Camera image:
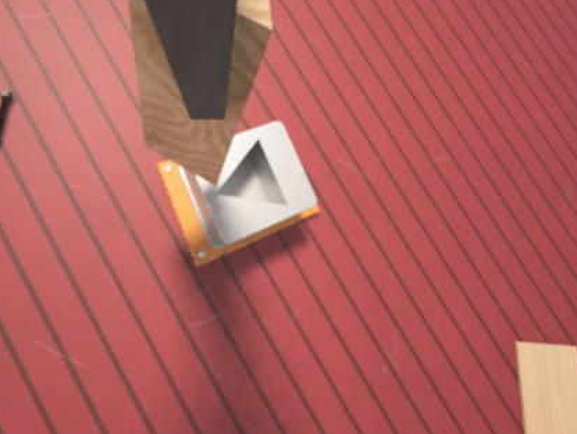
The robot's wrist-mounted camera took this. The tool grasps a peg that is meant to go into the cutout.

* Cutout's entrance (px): [254, 178]
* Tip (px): [192, 148]
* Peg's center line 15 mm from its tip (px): [194, 131]
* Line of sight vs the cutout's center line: 22.4°
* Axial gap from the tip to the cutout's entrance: 37.4 mm
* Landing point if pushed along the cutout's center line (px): [182, 168]

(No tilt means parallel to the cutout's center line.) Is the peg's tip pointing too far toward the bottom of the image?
Yes

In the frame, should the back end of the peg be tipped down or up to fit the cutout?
down

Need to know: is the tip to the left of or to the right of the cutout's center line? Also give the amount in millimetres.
41.7 mm left

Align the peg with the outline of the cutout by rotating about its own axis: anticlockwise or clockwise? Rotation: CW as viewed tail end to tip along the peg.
Anticlockwise

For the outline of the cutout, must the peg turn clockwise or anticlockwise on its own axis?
Anticlockwise

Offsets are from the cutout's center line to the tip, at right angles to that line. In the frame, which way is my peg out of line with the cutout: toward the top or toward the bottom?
top

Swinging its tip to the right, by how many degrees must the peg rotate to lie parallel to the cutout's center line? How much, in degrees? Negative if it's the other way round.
-4.3
